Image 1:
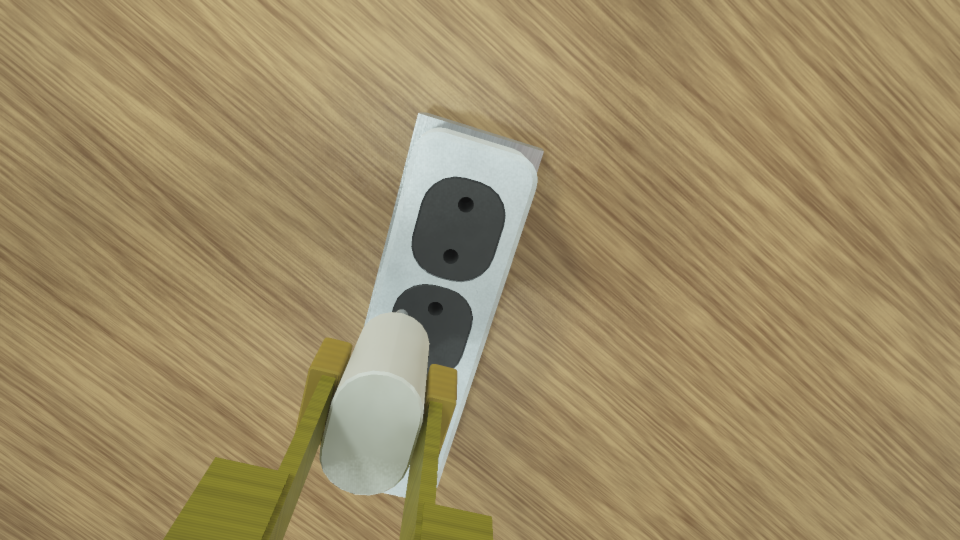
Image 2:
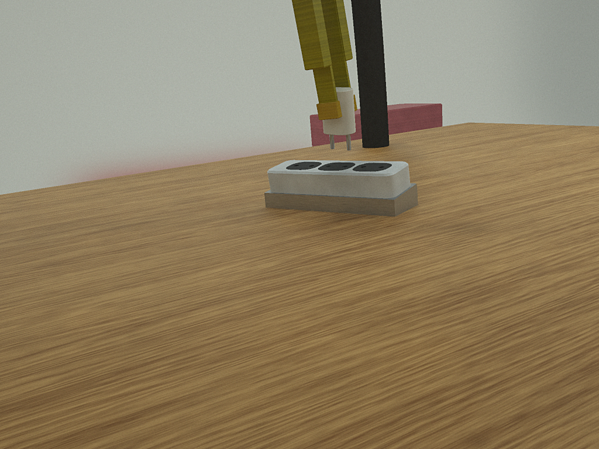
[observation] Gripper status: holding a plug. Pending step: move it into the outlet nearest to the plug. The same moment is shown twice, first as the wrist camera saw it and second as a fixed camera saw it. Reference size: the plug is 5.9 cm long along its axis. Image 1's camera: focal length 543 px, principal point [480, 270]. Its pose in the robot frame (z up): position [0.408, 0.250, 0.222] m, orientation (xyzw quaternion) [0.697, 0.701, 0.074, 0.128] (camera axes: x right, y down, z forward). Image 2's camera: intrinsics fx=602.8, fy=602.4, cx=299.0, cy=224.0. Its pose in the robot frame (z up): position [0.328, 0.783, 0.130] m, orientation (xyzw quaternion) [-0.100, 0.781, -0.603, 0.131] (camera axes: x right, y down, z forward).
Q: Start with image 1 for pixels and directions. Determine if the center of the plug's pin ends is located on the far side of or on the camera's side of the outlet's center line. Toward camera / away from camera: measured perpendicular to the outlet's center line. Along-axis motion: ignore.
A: camera's side
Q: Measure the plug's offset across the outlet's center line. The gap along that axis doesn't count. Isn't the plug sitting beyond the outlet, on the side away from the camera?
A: No
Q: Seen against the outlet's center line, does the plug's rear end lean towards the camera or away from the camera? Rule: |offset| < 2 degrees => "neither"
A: towards
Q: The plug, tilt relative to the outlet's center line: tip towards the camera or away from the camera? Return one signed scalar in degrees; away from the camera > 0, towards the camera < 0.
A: 4
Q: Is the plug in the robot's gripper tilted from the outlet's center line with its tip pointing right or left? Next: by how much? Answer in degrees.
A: 0 degrees
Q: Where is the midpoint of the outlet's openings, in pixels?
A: [428, 332]
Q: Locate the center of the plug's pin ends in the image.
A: [394, 340]
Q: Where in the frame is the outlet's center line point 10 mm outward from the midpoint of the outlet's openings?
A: [426, 344]
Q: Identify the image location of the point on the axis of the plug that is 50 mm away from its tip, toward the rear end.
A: [375, 416]
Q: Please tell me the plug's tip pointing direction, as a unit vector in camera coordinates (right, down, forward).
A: [-0.06, -0.25, 0.97]
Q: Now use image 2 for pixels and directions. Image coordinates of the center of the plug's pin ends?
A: [340, 149]
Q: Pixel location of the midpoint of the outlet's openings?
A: [336, 166]
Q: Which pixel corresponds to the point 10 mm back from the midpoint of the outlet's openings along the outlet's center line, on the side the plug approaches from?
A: [335, 156]
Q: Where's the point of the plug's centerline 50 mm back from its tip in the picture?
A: [337, 98]
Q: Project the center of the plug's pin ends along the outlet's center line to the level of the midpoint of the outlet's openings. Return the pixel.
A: [342, 163]
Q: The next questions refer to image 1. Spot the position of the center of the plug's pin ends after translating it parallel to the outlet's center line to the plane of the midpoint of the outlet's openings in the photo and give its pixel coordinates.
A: [399, 323]
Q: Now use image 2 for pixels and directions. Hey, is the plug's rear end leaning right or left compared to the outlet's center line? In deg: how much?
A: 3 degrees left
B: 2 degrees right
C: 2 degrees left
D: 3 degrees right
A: D
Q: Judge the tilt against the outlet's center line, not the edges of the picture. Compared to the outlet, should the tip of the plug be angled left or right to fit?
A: Right.
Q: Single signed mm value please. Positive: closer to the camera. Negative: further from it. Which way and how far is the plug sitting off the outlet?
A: -9.1
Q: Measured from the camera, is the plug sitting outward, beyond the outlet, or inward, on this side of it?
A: Outward
